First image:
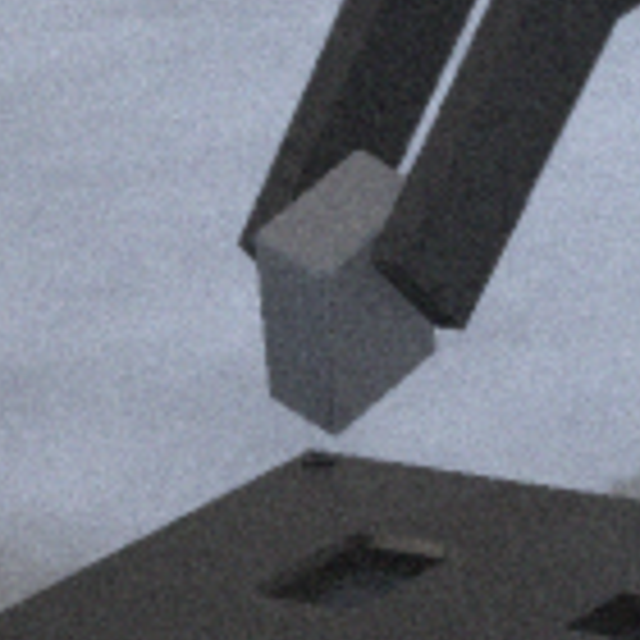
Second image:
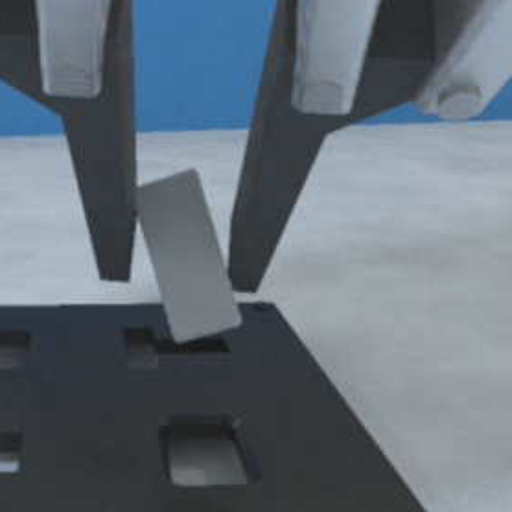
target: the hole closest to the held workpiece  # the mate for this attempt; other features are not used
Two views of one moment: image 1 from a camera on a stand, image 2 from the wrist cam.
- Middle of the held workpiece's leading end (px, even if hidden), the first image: [353, 376]
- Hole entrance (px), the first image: [356, 569]
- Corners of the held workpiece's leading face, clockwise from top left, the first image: [274, 398], [370, 316], [431, 353], [335, 436]
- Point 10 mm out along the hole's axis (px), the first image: [350, 502]
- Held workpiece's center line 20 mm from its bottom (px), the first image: [345, 267]
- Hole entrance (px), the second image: [205, 446]
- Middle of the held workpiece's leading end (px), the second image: [210, 332]
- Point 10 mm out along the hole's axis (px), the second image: [207, 406]
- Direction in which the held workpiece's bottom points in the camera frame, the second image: [0.28, 0.96, 0.01]
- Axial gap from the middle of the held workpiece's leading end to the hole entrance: 27.7 mm
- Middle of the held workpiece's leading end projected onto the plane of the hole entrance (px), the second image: [204, 452]
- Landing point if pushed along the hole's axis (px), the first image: [368, 565]

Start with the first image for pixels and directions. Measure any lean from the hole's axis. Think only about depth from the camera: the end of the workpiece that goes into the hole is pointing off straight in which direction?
Away from the camera

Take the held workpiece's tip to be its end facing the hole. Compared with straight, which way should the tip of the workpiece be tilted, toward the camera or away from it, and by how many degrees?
Toward the camera, 27°

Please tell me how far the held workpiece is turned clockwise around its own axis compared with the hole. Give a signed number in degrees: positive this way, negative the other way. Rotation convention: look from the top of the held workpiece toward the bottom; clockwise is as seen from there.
9

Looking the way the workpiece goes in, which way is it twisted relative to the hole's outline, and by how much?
Clockwise, 9°
